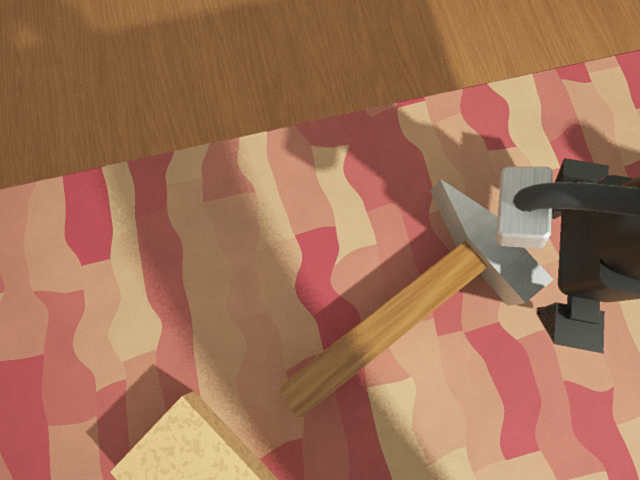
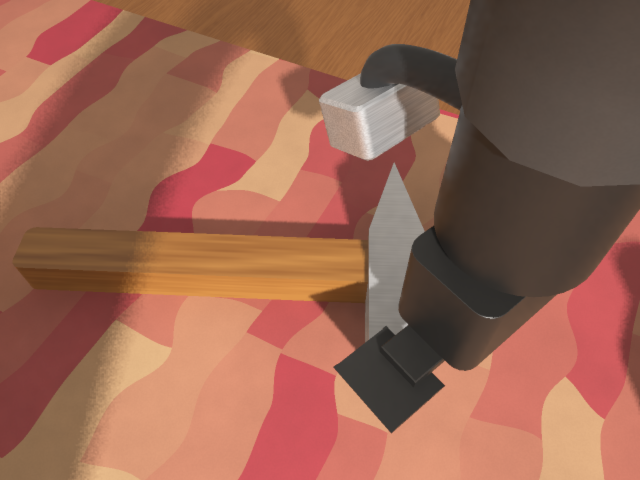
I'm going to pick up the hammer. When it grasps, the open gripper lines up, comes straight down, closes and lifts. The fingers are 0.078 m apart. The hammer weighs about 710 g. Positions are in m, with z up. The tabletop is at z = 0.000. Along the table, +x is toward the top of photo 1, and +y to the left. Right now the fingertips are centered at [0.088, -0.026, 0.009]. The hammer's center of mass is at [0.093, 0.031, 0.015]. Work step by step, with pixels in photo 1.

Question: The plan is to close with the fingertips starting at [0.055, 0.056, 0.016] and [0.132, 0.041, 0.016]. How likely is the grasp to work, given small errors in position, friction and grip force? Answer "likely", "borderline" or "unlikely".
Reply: Open fingertips: [454, 300] and [464, 209]
Their height above the table: 0.016 m
Way in: a finger hits the hammer at [476, 203].
Answer: unlikely
